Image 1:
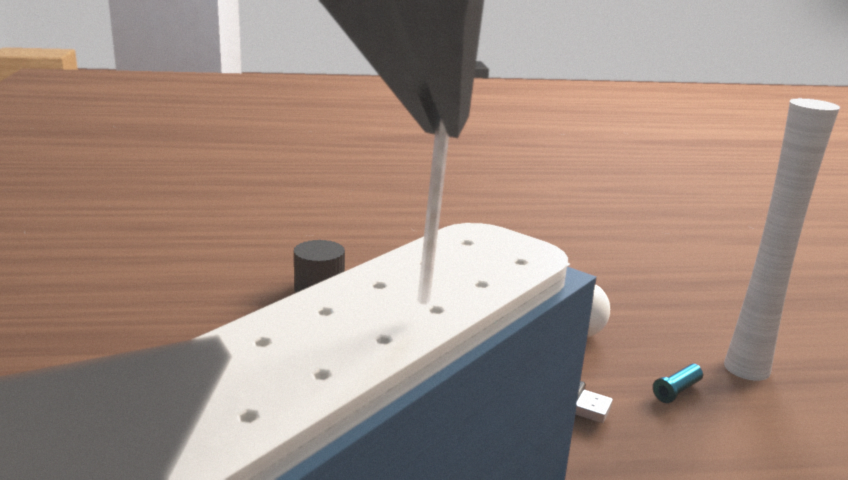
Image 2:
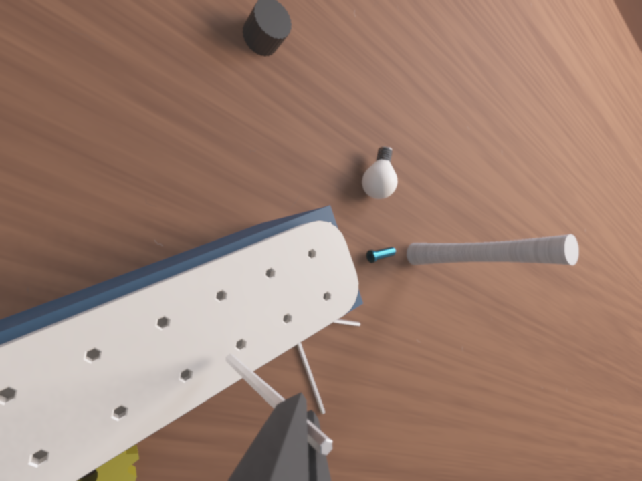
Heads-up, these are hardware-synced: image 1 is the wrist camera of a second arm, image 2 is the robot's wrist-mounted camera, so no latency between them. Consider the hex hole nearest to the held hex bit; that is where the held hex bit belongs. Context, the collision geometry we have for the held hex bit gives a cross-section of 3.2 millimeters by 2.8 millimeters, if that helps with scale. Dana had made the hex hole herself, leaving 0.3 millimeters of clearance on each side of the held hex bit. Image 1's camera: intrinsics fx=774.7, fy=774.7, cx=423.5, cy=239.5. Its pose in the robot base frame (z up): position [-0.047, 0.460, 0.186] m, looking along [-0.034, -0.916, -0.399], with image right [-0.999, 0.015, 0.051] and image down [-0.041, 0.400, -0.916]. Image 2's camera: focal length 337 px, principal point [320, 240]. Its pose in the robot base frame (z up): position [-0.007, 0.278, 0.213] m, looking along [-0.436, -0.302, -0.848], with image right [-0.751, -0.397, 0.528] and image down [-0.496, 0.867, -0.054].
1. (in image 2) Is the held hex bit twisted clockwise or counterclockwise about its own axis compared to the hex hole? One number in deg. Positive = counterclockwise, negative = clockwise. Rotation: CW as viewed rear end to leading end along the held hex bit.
10
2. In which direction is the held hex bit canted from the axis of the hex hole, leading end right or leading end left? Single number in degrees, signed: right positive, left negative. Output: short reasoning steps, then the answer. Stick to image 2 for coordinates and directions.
Leading end at [229, 358]
50 mm back along its center line: [301, 424]
If it were straight, that would be at [297, 413]
The difference has a component of 4.5 px right
At about 4.17 px/mm, that's 4.5 / 4.17 = 1.1 mm
Its rear end leans asin(1.1 / 50) = 1° that way, so its leading end points left
Final answer: -1
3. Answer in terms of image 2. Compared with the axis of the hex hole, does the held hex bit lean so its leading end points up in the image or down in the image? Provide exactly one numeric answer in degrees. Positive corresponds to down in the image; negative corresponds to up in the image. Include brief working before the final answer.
Leading end at [229, 358]
50 mm back along its center line: [301, 424]
If it were straight, that would be at [297, 413]
The difference has a component of 12.8 px down in the image
At about 4.69 px/mm, that's 12.8 / 4.69 = 2.7 mm
Its rear end leans asin(2.7 / 50) = 3° that way, so its leading end points up in the image
Final answer: -3
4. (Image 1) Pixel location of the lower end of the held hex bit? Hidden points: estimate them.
[423, 302]
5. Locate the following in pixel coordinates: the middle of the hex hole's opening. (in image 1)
[436, 309]
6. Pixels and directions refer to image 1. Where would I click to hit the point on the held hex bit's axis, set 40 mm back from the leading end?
[440, 149]
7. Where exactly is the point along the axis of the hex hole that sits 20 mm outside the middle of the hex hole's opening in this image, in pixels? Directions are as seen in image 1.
[440, 238]
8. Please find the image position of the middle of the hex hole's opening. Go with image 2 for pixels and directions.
[240, 344]
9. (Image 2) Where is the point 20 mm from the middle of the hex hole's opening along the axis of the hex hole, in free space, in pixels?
[261, 358]
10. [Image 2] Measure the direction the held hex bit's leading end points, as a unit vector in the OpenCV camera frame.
[-0.55, 0.00, 0.84]
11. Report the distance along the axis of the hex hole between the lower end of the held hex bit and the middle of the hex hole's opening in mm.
4.8 mm
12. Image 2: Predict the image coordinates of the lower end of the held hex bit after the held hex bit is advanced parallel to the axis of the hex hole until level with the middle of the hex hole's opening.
[225, 354]
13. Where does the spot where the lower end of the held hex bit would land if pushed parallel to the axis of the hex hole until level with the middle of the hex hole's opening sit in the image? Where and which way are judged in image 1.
[422, 319]
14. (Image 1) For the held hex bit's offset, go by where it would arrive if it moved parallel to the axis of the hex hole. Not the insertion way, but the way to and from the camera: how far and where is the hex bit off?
5.2 mm too close to the camera
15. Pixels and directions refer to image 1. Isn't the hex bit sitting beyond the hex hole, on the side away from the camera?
No
